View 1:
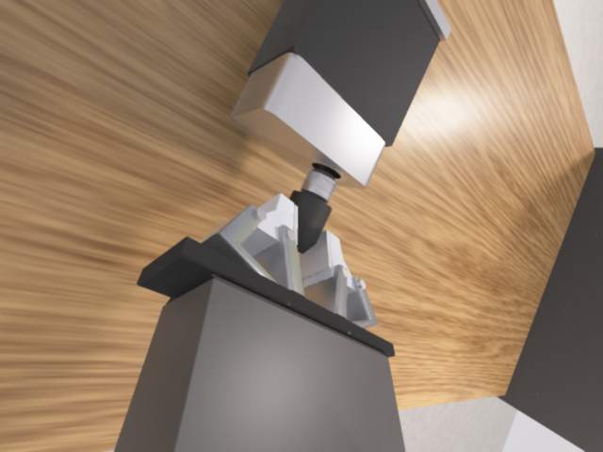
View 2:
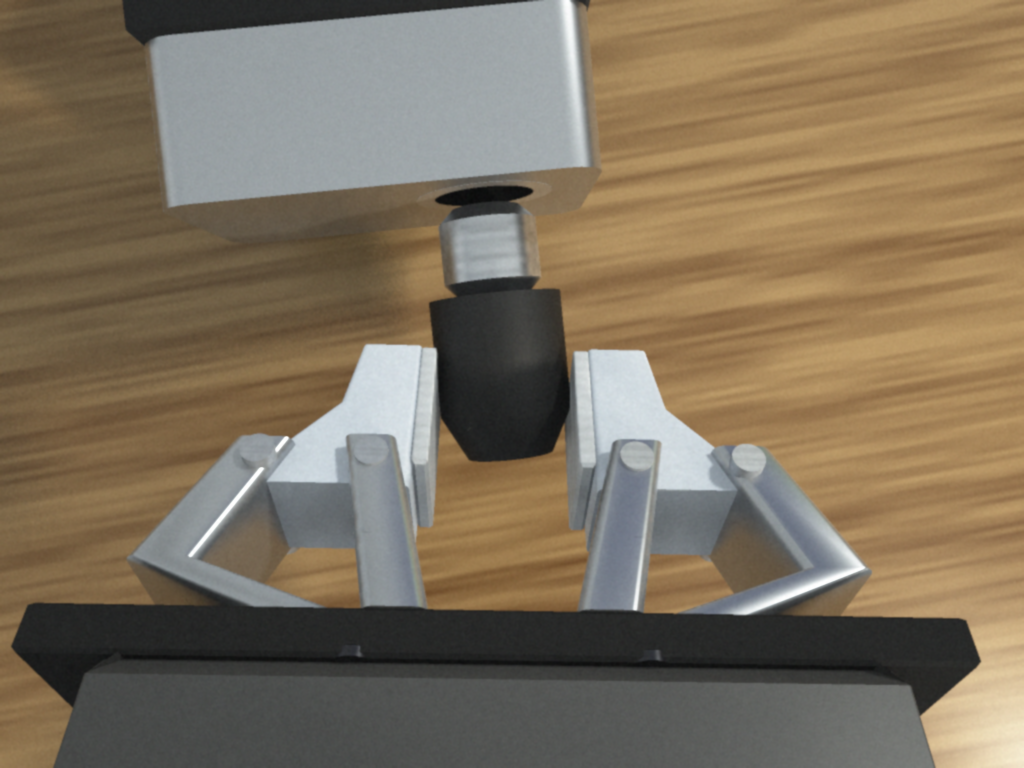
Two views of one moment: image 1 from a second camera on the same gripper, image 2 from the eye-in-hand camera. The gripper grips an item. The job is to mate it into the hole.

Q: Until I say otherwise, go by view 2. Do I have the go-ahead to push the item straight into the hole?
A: Yes. It's lined up and straight, so guide it straight in.
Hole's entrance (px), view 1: (326, 170)
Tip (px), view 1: (324, 174)
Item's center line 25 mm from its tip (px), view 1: (302, 220)
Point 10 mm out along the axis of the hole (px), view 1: (317, 189)
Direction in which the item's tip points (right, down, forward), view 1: [0.42, -0.90, 0.06]
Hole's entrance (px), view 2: (484, 195)
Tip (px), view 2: (485, 208)
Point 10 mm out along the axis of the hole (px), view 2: (490, 259)
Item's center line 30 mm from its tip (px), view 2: (504, 396)
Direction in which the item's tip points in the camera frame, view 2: [-0.10, -0.99, -0.04]
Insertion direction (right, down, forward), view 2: [-0.10, -0.99, -0.04]
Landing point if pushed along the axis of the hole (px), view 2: (484, 195)
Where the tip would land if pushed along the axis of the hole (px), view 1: (326, 170)
